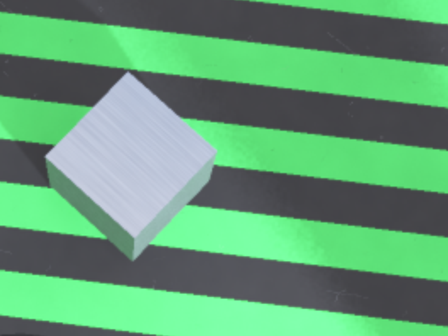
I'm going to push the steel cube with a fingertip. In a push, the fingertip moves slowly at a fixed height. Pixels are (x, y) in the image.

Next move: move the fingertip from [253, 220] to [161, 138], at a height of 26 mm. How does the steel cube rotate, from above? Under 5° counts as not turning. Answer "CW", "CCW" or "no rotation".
CCW
